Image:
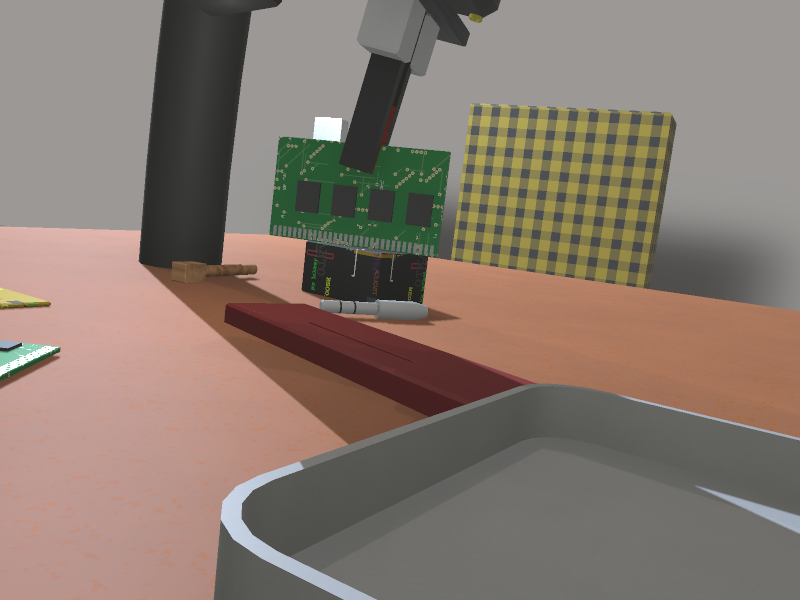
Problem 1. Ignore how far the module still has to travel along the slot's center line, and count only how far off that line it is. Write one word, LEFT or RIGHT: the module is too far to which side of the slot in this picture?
LEFT
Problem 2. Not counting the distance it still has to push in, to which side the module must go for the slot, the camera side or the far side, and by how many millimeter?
To the camera side, 8.3 mm.
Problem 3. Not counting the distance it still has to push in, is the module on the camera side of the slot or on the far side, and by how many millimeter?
On the far side, 8.3 mm.
